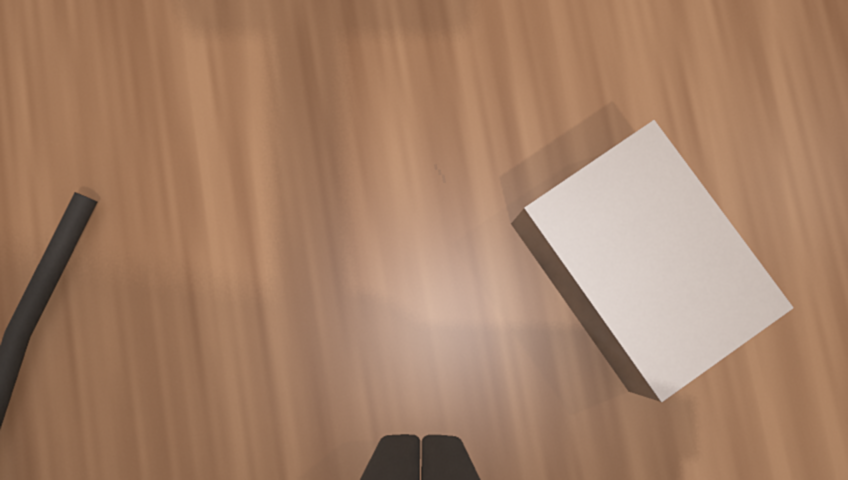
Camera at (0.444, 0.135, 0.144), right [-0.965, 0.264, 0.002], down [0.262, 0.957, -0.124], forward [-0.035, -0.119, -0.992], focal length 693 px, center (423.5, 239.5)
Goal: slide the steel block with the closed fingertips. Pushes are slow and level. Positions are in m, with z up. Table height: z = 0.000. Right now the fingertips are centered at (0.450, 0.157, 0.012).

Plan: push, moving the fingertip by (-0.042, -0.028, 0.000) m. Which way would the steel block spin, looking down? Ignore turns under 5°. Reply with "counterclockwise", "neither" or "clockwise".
clockwise
